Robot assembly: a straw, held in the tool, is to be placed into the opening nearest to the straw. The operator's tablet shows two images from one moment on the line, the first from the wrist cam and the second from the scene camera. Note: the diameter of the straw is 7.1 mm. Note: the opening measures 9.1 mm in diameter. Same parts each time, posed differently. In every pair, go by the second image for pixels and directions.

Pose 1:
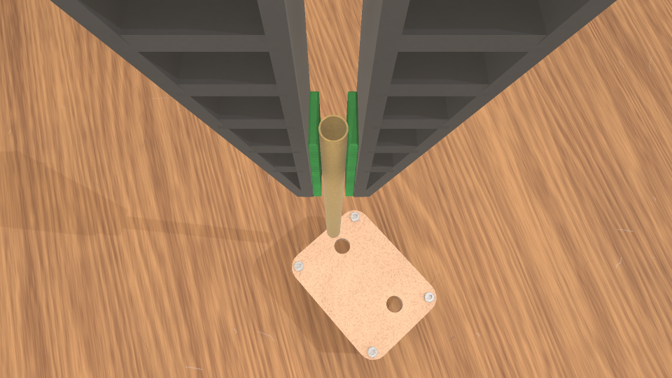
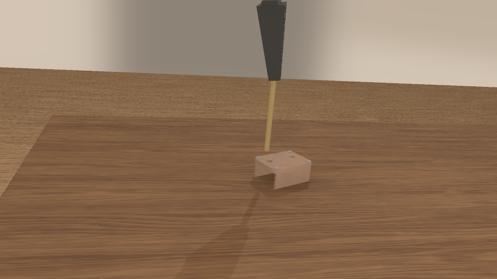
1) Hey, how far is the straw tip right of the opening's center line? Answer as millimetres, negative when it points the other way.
-5.3

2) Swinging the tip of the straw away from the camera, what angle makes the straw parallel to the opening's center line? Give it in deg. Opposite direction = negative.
0
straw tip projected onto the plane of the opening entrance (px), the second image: [265, 162]

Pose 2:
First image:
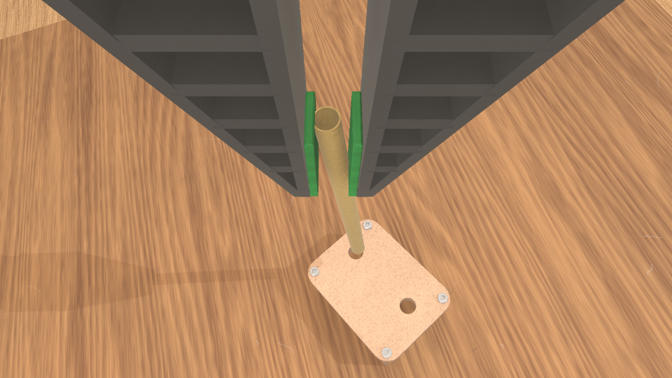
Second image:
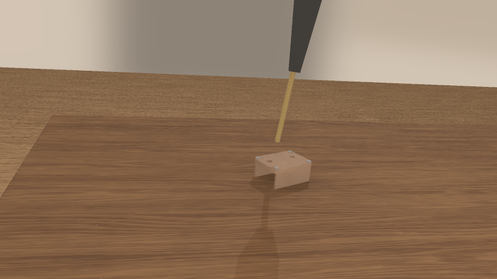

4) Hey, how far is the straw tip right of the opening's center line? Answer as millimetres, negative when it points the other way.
8.2

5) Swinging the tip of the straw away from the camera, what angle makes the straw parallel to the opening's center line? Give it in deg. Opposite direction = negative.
1
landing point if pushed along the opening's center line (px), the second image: [275, 161]

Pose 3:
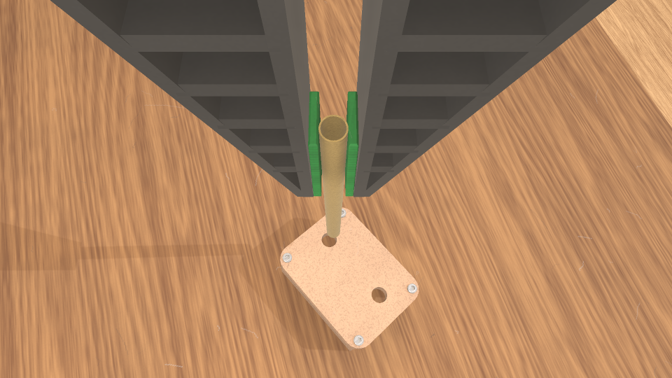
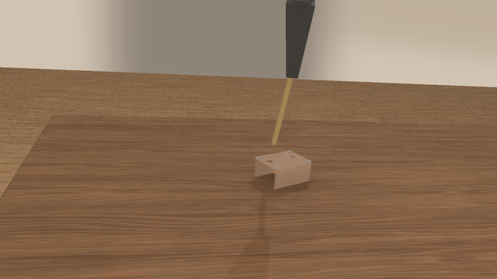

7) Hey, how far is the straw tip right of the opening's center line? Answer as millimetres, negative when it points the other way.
3.7

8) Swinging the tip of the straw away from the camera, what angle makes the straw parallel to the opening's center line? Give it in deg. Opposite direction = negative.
-5
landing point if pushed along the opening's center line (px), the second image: [271, 161]
